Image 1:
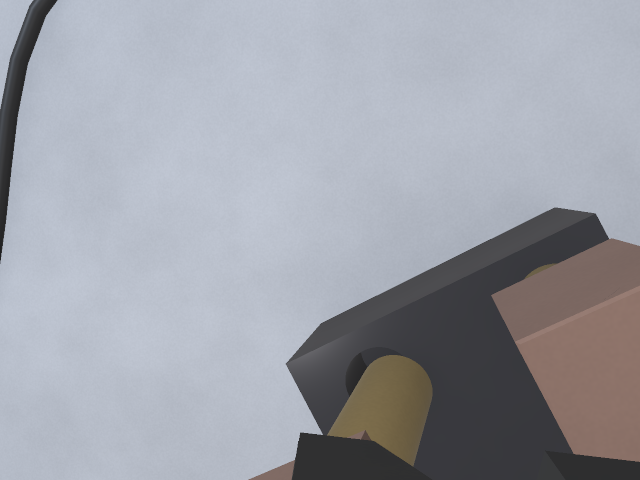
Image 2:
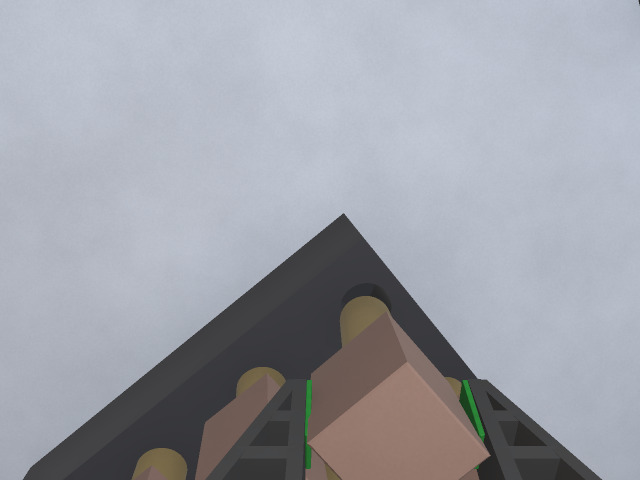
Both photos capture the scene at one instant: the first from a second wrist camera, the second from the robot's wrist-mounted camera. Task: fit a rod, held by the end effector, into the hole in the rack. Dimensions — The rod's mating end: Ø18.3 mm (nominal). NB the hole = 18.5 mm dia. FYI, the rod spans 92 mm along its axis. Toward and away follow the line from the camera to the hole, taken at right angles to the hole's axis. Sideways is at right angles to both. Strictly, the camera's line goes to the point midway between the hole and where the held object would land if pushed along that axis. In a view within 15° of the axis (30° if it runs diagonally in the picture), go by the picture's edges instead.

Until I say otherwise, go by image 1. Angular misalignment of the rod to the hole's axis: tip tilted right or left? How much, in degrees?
Right, 5°
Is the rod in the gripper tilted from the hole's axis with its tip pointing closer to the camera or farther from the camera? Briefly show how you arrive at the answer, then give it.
If it were straight, the rod would be seen about 20° from end-on
It's seen about 26° from end-on
Its back end leans 26 - 20 = 6° farther from the camera, so its tip points closer to the camera
Answer: Closer
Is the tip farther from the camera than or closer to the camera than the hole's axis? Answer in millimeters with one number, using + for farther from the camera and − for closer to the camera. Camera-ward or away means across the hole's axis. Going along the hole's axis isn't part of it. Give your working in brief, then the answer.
Image 1: tip at (396, 388), hole at (380, 382)
Image 2: tip at (365, 321), hole at (365, 308)
Let g be the gap along the axis, d the offset away from image 1's camera, and s the offset to the right in image 1
s ≈ 4.4 mm
In image 1 it looks 0.4 mm out along the axis: 0.33 g + 0.94 d - 0.04 s = 0.4
In image 2 it looks 4.0 mm out along the axis: 0.38 g - 0.46 d + 0.81 s = 4.0
Solving: g = 1.3 mm, d = 0.1 mm
Answer: 0.1
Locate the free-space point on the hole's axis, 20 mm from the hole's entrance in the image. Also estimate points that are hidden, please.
(372, 410)
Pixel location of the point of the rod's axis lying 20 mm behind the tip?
(380, 425)
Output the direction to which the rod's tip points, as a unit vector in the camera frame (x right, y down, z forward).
[0.29, -0.19, 0.94]
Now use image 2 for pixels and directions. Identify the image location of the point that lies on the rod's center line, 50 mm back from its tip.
(378, 372)
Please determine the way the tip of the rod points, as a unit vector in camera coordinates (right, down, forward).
[0.00, -0.15, 0.99]
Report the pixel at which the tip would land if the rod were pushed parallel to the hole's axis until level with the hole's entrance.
(364, 319)
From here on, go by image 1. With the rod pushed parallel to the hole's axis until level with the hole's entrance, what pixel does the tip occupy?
(396, 387)
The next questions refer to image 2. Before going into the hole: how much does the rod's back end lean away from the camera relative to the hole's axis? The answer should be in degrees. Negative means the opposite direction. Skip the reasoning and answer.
-7
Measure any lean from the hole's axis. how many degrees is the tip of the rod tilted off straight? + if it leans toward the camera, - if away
-7°
